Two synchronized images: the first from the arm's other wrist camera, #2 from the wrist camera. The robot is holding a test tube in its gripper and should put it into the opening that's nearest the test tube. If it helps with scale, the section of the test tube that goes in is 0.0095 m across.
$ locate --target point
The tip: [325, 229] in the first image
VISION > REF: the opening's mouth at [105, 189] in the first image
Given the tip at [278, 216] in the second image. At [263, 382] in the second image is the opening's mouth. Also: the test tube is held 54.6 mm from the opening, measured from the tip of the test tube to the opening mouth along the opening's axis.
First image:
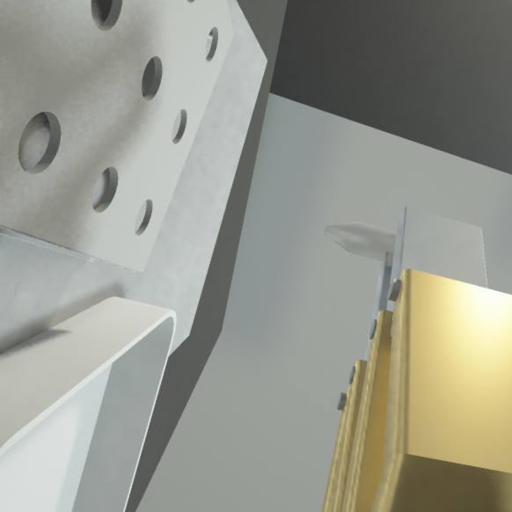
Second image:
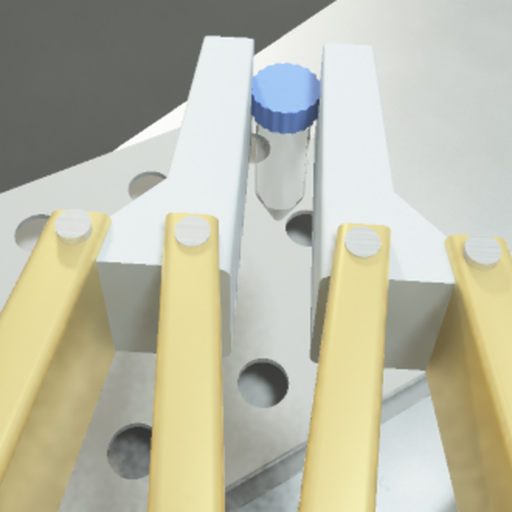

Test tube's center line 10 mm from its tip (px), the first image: [359, 238]
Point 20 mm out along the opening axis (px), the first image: [188, 212]
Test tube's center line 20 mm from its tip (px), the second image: [282, 149]
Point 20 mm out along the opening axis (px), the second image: [267, 340]
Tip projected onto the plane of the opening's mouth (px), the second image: [264, 351]
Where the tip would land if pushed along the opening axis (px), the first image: [121, 171]

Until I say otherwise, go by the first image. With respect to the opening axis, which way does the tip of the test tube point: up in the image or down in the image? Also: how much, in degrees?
1° down

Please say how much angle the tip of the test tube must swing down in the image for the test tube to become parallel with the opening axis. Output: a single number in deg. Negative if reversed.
-1

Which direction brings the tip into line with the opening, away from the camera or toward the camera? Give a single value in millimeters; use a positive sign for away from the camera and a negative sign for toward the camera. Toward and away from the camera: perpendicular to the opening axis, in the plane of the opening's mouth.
-5

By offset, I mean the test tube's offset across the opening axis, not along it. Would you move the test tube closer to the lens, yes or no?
Yes
